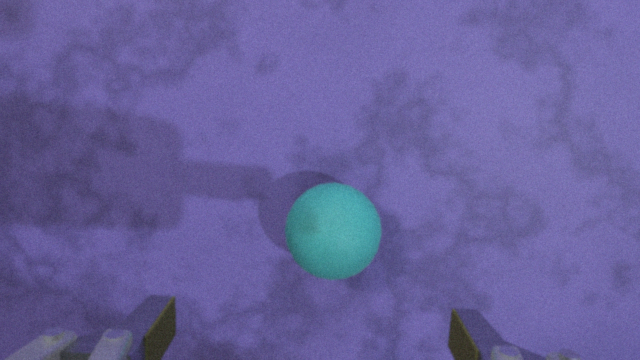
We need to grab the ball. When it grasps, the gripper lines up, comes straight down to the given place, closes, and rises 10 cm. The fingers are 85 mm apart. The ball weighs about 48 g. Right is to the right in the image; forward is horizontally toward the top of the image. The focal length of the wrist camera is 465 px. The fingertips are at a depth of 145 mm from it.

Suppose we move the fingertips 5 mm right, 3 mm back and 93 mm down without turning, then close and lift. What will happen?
It slips out of the fingers as they lift.
